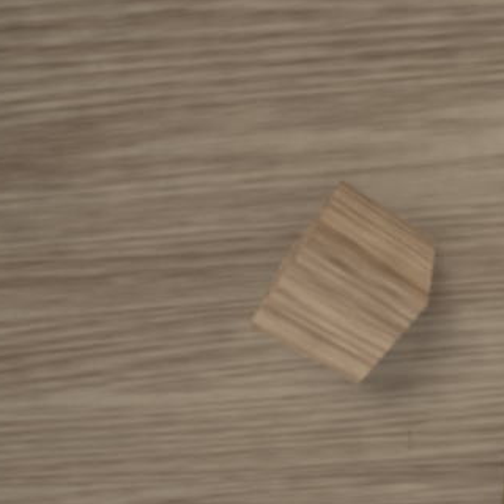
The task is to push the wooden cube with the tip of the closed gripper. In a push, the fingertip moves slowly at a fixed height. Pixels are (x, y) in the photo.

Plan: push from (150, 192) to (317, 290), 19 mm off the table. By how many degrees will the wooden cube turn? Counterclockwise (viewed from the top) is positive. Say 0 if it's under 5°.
28
